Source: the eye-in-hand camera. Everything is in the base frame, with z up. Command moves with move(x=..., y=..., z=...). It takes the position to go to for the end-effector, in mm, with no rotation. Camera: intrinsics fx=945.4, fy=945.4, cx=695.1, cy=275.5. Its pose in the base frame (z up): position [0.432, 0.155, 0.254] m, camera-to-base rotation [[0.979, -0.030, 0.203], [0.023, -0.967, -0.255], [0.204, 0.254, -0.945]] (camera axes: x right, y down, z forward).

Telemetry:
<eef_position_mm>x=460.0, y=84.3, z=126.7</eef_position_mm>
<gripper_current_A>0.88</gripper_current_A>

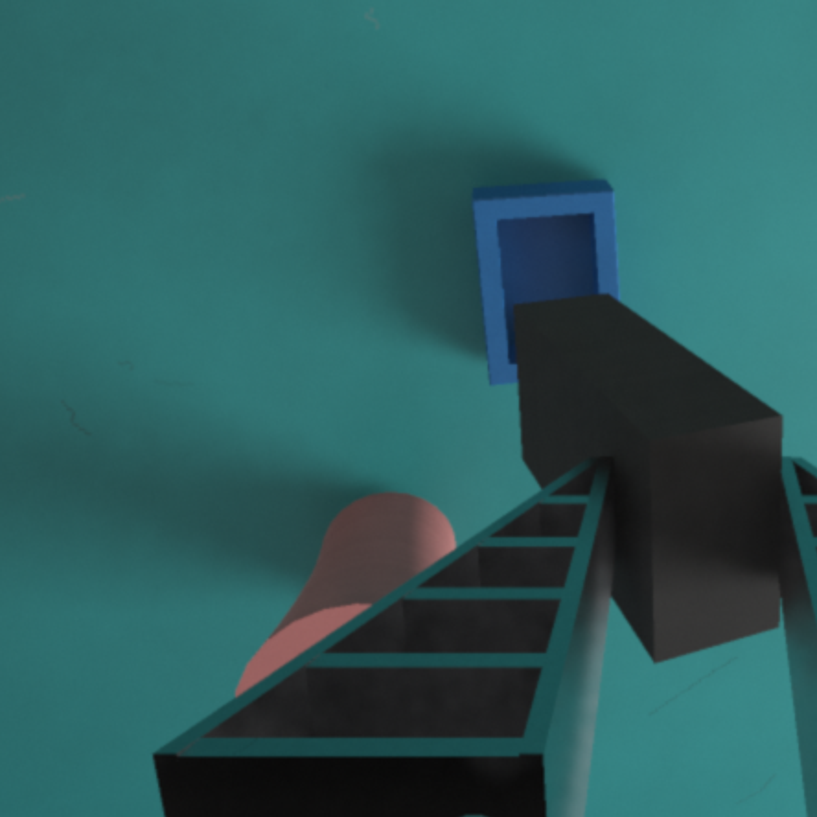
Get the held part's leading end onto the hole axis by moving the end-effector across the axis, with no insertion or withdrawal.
move(x=459.8, y=90.9, z=126.7)
